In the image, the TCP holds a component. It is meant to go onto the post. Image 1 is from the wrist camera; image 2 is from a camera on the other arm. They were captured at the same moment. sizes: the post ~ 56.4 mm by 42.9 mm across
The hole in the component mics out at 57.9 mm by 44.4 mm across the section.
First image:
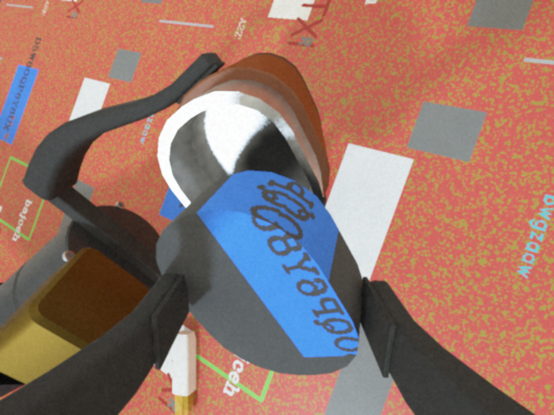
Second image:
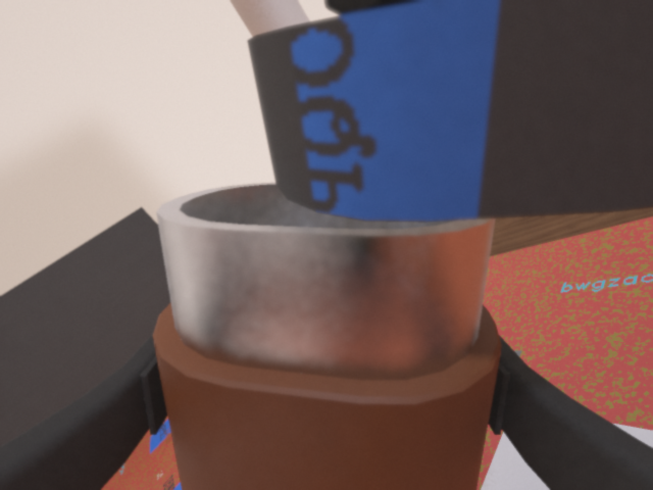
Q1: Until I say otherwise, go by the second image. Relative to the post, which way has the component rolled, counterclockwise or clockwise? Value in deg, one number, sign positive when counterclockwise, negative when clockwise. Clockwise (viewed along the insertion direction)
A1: 2

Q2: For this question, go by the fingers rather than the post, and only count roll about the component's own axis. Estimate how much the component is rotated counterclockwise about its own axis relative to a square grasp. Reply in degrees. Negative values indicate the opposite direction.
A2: 33

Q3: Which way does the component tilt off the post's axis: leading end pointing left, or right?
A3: right

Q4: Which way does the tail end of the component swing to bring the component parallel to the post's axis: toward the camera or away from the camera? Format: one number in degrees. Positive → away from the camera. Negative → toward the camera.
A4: 12

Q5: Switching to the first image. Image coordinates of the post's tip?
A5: [243, 186]

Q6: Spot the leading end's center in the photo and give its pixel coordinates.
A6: [275, 256]

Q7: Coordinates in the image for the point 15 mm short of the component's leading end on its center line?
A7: [259, 292]

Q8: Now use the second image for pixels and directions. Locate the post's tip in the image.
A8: [323, 199]

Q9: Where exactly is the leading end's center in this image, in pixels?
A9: [463, 154]

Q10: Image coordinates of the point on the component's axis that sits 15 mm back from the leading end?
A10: [471, 50]

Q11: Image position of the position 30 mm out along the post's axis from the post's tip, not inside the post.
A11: [322, 10]

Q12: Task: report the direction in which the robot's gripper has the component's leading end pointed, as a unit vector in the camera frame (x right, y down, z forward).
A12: [0.12, 0.87, 0.47]

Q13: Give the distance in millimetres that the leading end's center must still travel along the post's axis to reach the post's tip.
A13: 8.1 mm

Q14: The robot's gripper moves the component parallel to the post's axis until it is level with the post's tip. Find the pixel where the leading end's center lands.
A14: [457, 203]

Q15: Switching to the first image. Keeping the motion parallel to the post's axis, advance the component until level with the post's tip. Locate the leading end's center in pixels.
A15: [277, 240]
